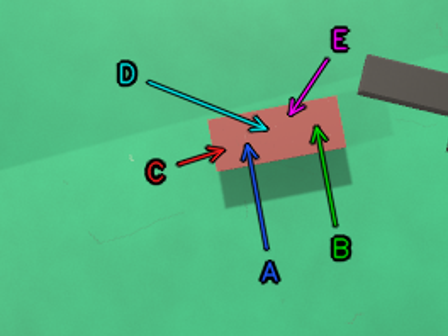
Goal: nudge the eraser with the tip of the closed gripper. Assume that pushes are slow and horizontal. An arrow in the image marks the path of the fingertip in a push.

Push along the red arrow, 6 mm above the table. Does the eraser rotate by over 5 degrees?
No.
